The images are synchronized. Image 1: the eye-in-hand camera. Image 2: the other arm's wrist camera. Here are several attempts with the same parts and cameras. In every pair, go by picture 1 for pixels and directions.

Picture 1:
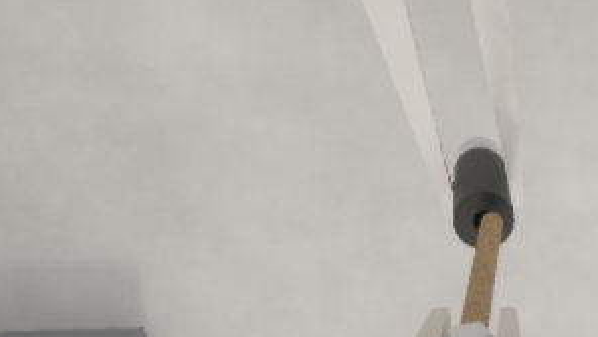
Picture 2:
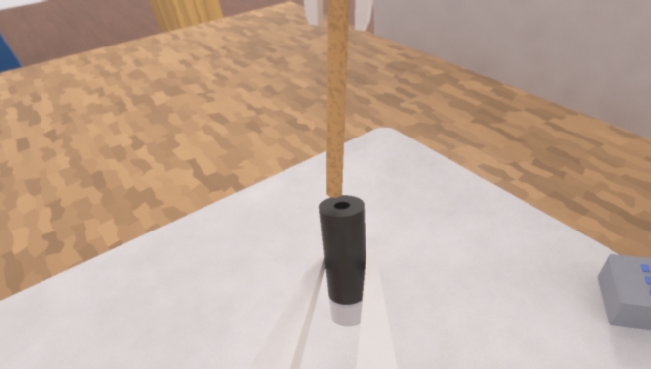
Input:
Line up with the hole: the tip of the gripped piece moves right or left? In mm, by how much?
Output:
1.8 mm left
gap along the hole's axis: 4.3 mm

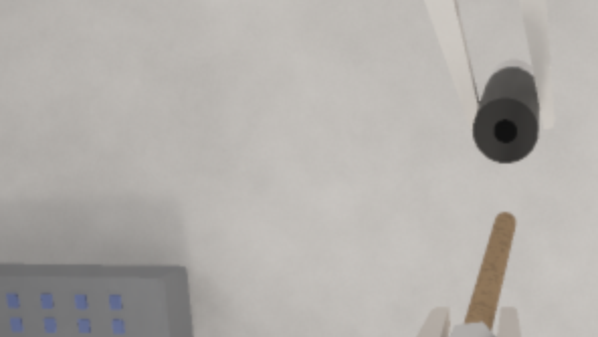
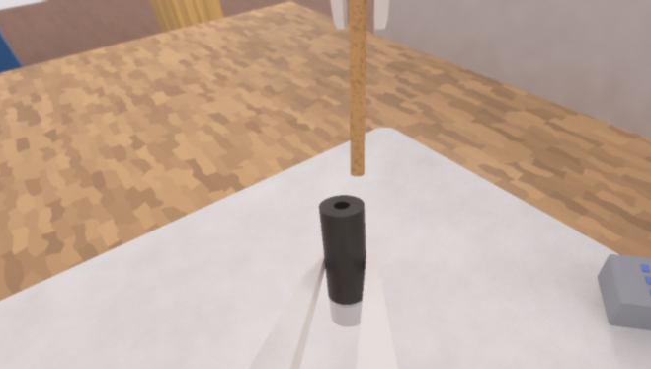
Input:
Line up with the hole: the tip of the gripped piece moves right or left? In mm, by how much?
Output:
2.9 mm left
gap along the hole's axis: 1.8 mm
